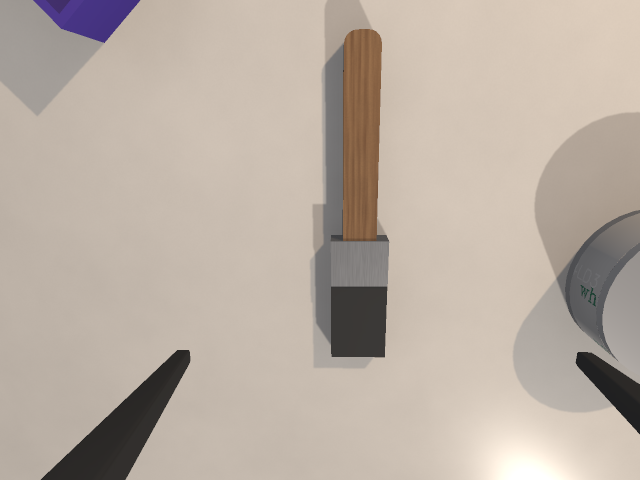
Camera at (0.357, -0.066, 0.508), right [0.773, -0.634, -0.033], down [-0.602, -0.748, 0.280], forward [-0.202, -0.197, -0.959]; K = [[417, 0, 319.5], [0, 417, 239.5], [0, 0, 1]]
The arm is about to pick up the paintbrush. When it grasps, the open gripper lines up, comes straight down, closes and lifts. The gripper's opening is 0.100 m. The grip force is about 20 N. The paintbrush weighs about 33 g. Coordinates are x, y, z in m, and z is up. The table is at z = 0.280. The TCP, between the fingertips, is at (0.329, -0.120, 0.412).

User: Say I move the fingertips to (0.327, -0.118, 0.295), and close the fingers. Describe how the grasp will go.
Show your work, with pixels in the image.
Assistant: Open fingertips: (257, 237) and (446, 236)
Their height above the table: 0.015 m
Way in: clear.
Between the pads: nothing. They close 0.003 m short of it.
Answer: The fingers miss it, and close on air.
